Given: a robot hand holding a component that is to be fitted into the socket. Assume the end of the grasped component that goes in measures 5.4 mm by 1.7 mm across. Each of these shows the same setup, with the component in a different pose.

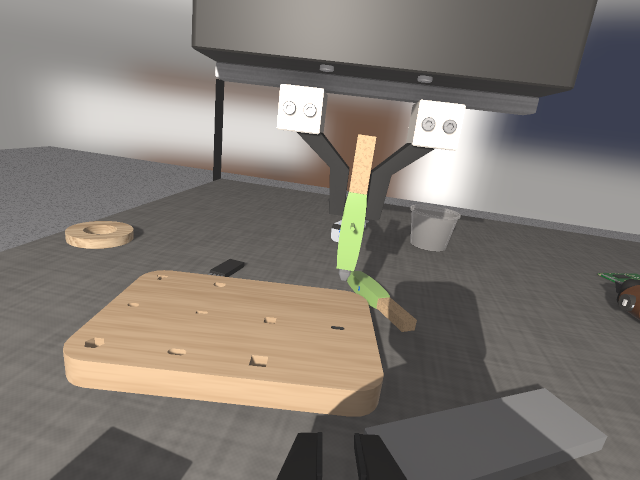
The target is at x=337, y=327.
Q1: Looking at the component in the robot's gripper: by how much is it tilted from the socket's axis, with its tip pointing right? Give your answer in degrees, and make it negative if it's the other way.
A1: -1
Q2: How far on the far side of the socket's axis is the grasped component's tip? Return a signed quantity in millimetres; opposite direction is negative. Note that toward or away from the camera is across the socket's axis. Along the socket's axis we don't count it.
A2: 3.0
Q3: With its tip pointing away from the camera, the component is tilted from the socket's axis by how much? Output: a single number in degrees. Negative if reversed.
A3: -4
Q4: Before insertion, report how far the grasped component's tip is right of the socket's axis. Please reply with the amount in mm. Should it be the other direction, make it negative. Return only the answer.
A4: -0.7
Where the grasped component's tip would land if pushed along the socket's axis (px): x=336, y=324

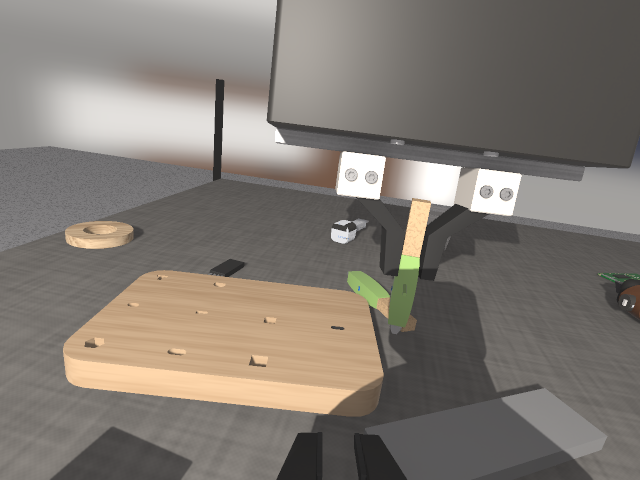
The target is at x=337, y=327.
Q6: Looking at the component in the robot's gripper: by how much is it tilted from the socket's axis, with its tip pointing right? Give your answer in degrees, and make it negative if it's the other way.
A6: 0
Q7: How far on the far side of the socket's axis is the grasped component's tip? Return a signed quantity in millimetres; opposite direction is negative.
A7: 5.6
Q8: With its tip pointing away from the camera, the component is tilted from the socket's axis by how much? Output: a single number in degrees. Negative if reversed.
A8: 1
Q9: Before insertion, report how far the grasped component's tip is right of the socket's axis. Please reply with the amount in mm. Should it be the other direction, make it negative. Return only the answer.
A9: 26.0
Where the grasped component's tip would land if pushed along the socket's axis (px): x=394, y=333

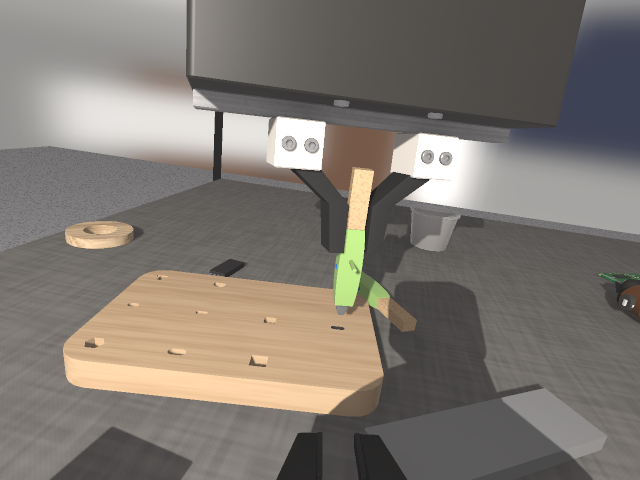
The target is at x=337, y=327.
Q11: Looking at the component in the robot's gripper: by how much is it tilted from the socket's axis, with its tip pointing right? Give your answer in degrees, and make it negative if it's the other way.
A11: 0
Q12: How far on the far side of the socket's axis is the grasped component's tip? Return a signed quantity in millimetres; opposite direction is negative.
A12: -6.6
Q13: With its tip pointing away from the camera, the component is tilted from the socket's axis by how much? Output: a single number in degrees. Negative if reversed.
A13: 0
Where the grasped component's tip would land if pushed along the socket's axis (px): x=337, y=335

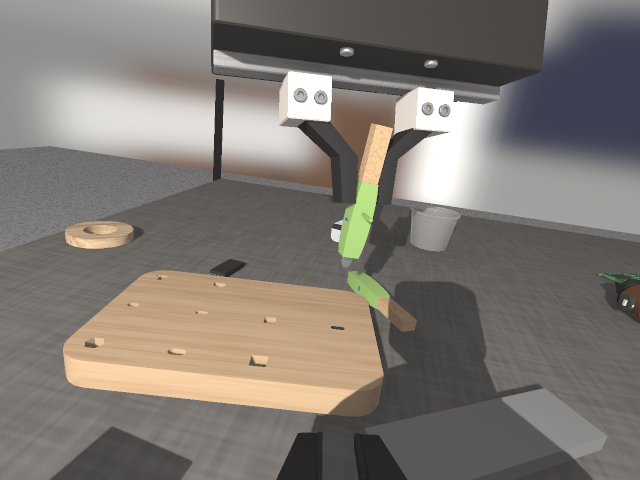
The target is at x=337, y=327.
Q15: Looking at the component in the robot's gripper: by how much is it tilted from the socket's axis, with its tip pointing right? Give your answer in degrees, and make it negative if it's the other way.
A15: -6
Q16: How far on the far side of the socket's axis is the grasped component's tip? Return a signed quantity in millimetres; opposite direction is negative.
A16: 6.9
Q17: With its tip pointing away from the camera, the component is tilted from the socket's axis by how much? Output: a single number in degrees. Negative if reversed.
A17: -2
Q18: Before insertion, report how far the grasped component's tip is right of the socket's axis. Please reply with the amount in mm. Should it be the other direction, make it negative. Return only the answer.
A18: -0.9
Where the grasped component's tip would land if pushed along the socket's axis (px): x=336, y=320

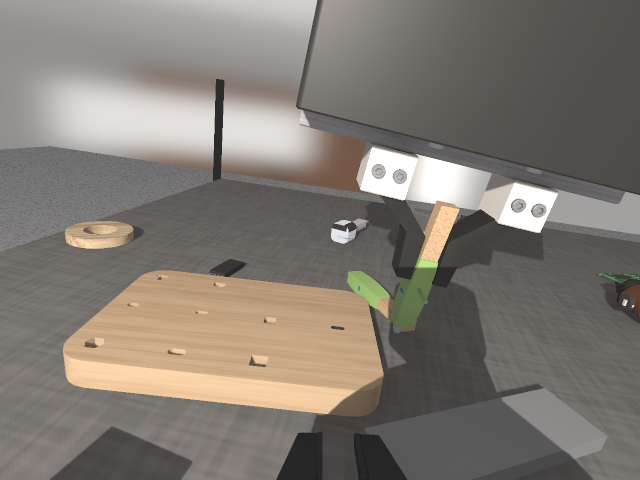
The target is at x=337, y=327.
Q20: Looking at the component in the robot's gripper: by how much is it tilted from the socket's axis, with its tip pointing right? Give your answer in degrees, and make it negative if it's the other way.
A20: -8
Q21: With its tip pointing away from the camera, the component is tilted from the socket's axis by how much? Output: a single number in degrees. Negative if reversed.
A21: 5
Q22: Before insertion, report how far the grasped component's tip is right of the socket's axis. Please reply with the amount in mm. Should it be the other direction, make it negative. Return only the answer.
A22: 26.6
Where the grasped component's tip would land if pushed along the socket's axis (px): x=395, y=337

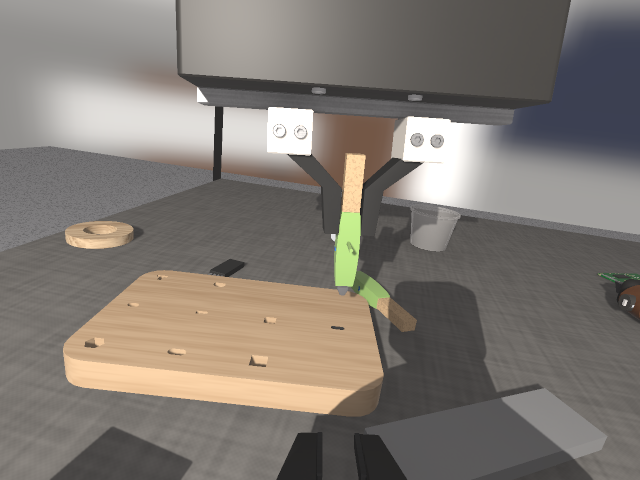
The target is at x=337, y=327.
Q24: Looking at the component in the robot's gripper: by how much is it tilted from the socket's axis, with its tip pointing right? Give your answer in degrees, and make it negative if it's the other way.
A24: 3
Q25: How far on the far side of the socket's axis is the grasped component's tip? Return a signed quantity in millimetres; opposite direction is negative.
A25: 3.6
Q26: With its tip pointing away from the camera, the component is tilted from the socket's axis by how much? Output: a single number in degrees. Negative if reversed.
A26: 1
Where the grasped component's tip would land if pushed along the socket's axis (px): x=337, y=323

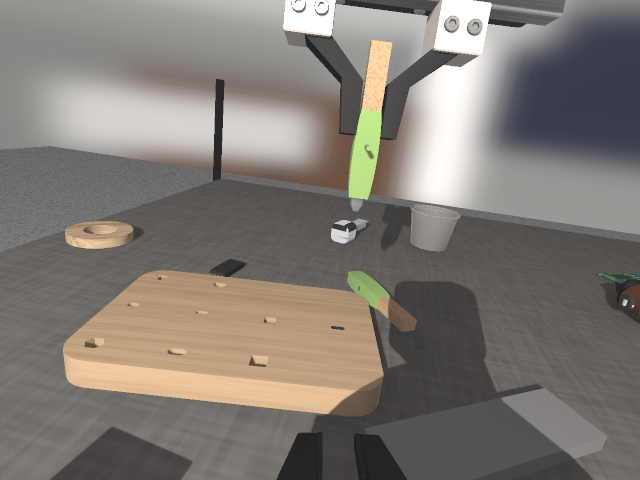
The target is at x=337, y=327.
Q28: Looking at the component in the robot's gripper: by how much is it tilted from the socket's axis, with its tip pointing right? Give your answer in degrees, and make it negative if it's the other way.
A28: 0
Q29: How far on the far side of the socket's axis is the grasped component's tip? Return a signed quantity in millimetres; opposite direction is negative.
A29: 0.0
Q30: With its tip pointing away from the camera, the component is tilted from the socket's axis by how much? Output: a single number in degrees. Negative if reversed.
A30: 0
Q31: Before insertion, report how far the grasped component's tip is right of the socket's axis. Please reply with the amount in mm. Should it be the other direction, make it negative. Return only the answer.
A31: 0.0
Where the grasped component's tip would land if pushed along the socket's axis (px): x=337, y=327

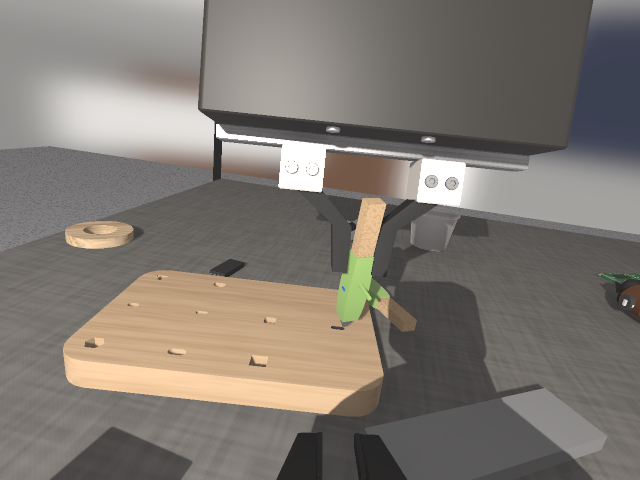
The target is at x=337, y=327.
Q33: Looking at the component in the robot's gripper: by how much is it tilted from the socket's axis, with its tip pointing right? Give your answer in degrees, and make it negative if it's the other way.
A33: -3
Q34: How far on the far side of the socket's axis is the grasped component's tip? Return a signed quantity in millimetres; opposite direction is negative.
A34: 0.6
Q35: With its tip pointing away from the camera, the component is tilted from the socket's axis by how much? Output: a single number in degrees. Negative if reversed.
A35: 11
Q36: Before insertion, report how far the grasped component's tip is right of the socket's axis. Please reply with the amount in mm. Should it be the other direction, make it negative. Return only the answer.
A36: 3.1
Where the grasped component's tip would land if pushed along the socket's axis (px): x=344, y=328
